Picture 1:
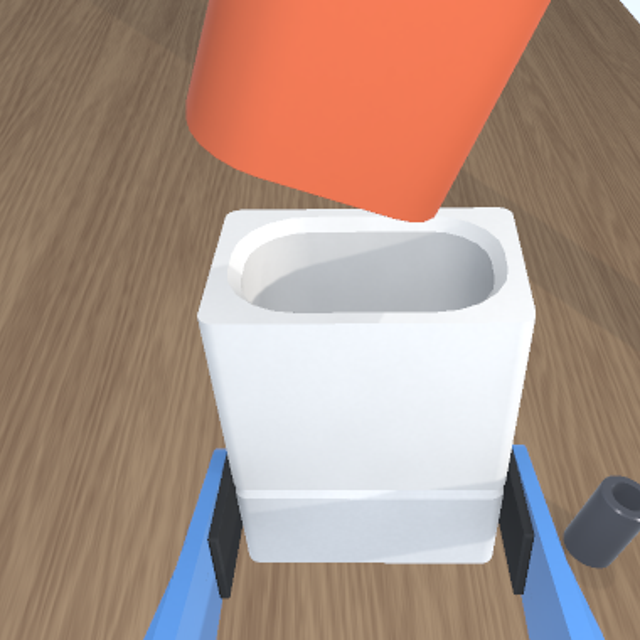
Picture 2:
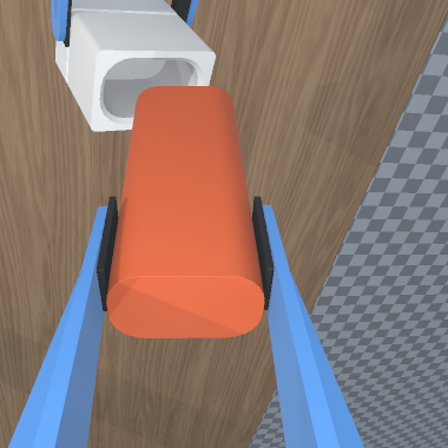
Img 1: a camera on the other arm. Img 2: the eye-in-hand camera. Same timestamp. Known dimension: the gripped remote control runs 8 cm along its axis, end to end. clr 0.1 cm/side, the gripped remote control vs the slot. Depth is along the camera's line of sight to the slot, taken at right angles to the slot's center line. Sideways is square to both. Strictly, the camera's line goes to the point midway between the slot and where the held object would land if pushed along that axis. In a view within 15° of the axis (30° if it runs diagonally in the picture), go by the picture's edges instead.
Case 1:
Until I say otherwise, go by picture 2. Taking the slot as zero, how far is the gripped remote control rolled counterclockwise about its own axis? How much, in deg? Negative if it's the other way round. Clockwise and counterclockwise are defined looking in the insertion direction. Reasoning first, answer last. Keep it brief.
Across its tip, its midline runs from (135, 113) to (233, 113)
Matched to the slot, that would run from (136, 104) to (232, 121)
So it's rolled about 11° counterclockwise
So: 11
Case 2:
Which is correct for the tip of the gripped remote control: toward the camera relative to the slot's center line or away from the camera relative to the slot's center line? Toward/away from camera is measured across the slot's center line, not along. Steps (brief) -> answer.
Picture 2: tip at (184, 113), slot at (153, 91)
Picture 1: tip at (318, 154), slot at (367, 260)
Let g be the gap along the axis, d the offset away from picture 2's camera, and s the offset to the right in picture 2
s ≈ 3.9 mm
In picture 2 it looks 10.8 mm out along the axis: 0.59 g + 0.8 d - 0.02 s = 10.8
In picture 1 it looks 11.6 mm out along the axis: 0.86 g + 0.39 d - 0.33 s = 11.6
Solving: g = 13.3 mm, d = 3.8 mm
So: Away
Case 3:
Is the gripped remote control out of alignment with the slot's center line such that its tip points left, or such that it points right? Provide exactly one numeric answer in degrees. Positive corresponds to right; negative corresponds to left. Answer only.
17
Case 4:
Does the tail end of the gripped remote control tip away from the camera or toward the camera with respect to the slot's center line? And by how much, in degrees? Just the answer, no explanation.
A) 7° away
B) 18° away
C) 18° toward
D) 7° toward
C
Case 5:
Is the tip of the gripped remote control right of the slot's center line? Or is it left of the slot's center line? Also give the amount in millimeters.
3.9 mm right
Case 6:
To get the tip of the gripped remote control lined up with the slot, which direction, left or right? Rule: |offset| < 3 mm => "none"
Left
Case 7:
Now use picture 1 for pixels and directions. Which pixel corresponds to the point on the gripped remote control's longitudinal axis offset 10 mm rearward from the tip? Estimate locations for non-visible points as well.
(351, 67)
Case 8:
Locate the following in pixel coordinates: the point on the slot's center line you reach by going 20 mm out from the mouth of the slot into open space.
(364, 91)
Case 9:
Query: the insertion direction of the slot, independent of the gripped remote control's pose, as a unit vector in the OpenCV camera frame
[0.02, 0.66, 0.75]
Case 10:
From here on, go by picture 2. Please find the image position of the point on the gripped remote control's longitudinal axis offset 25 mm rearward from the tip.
(185, 156)
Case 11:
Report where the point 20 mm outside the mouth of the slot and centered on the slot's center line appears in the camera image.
(177, 125)
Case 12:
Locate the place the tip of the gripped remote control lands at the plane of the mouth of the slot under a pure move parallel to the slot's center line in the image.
(168, 92)
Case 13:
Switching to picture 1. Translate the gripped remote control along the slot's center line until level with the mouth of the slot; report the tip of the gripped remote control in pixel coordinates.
(325, 260)
